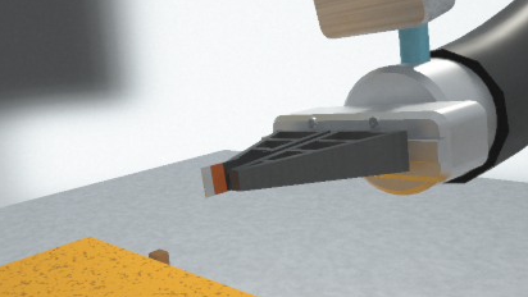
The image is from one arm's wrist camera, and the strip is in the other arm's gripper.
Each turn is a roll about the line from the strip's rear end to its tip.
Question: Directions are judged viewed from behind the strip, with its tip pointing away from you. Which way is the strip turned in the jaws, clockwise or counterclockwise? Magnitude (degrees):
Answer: Clockwise, 4 deg
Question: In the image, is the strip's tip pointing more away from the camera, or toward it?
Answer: Toward
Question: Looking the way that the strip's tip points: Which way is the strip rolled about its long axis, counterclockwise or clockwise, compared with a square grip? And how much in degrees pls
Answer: Clockwise, 4 deg
